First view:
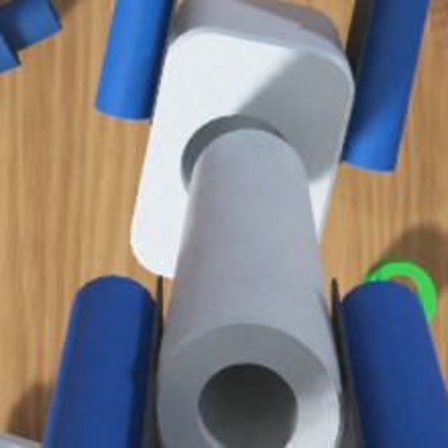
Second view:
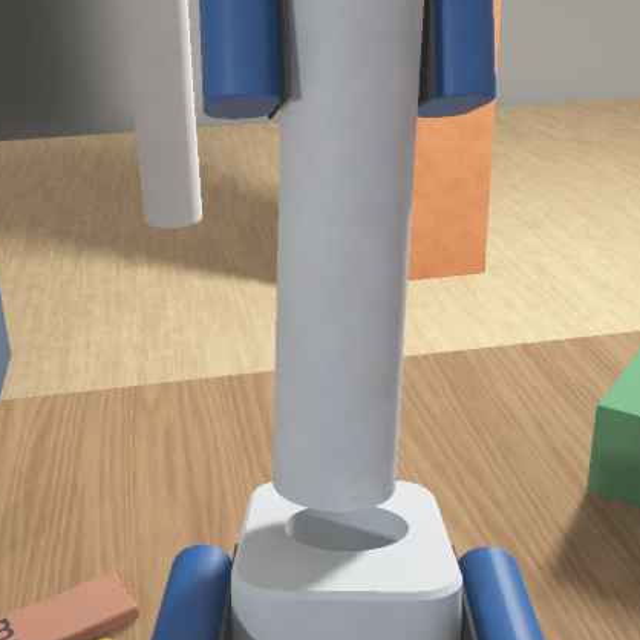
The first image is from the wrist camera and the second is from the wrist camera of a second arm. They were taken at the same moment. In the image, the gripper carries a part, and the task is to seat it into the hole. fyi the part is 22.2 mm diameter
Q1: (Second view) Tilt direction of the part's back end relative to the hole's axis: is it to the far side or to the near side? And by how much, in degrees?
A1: Near side, 7°

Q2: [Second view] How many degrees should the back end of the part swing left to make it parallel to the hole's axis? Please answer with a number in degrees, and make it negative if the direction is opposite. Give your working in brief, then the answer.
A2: Tip at [333, 482]
50 mm back along its center line: [344, 206]
If it were straight, that would be at [333, 203]
The difference has a component of 11.5 px right
At about 5.89 px/mm, that's 11.5 / 5.89 = 2.0 mm
Its back end leans asin(2.0 / 50) = 2° that way, so its tip points left
Answer: 2

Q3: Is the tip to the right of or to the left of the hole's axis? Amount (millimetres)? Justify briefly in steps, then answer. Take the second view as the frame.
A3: Tip at [333, 482], hole at [346, 525]
Gap along the axis ≈ 8.2 mm
Pushed straight in, it lands at [333, 526]
Its miss has a component of 12.6 px left
Scale that way ≈ 5.52 px/mm
Offset = 12.6 / 5.52 = 2.3 mm
Answer: Left, 2.3 mm
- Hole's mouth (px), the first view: [237, 168]
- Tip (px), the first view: [249, 186]
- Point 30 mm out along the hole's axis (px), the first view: [237, 237]
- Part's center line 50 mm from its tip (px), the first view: [248, 284]
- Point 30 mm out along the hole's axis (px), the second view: [346, 363]
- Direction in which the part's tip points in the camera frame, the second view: [-0.03, 0.97, 0.24]
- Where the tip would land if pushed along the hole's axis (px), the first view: [249, 169]
